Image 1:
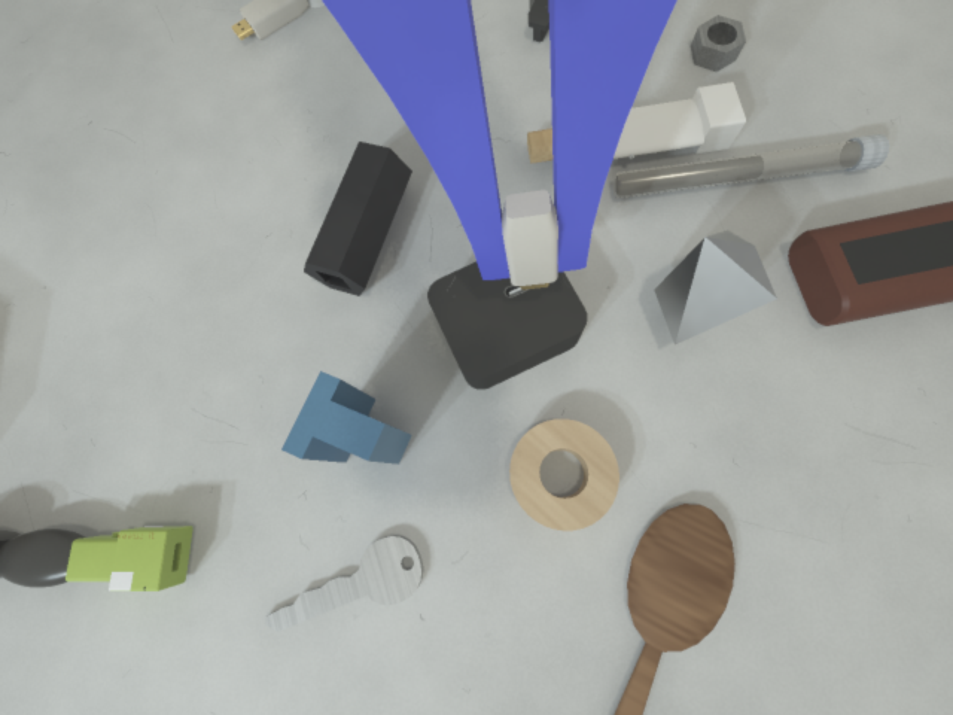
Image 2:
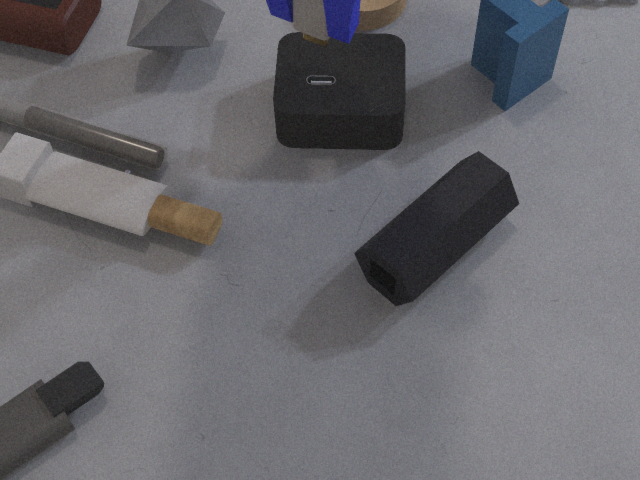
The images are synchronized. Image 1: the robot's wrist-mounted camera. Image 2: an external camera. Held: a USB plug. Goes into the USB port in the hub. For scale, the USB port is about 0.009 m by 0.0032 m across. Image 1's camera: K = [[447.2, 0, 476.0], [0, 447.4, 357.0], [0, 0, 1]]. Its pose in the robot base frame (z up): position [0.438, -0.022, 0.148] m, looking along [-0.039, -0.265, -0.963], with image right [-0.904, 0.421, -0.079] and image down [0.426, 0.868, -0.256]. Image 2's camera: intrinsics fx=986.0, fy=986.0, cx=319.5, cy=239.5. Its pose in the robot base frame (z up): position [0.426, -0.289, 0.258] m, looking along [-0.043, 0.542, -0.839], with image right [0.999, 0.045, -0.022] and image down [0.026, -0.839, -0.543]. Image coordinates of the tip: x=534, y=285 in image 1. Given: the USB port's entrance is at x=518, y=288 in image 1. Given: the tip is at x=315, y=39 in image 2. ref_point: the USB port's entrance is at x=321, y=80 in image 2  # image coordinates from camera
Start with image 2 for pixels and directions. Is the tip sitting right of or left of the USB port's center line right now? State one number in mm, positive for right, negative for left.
-1
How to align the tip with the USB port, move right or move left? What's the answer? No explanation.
right
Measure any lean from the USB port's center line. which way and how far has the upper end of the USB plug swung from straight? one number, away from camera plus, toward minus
-8°
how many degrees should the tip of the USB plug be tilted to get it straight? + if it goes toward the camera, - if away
+8°
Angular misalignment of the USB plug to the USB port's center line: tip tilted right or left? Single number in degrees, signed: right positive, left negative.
-1
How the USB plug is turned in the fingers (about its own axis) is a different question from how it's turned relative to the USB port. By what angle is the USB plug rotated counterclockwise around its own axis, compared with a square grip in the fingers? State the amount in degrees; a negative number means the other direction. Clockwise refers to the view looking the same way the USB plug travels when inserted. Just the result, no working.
0
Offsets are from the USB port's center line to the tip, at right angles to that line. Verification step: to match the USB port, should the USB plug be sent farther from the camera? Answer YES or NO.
NO
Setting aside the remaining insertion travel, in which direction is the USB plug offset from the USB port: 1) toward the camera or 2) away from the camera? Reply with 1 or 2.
2
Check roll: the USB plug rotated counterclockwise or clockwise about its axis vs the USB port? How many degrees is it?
clockwise, 22°
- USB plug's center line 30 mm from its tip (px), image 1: x=528, y=216
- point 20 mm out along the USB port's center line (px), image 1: x=519, y=257
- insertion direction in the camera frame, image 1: [0.08, 0.26, 0.96]
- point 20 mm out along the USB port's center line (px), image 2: x=319, y=35
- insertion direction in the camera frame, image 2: [0.02, 0.54, 0.84]
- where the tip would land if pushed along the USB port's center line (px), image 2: x=316, y=66
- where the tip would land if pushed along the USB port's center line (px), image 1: x=532, y=301
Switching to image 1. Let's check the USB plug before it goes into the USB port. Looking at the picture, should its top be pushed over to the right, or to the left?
Right
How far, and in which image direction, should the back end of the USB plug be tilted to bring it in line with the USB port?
5° to the right
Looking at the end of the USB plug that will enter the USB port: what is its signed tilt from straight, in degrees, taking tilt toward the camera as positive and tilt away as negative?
6°
